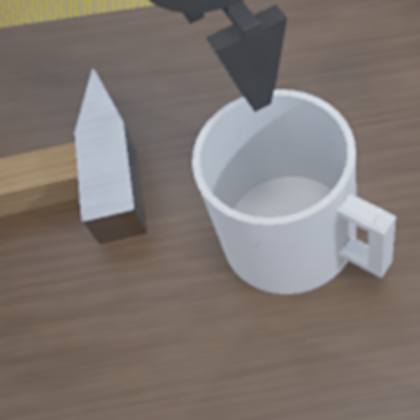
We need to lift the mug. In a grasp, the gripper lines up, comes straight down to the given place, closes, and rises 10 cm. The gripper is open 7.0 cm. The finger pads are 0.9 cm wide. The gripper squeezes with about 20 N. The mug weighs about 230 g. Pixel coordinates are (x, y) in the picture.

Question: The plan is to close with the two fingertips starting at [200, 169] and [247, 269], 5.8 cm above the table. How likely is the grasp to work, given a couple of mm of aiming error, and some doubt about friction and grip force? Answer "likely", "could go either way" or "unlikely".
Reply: unlikely
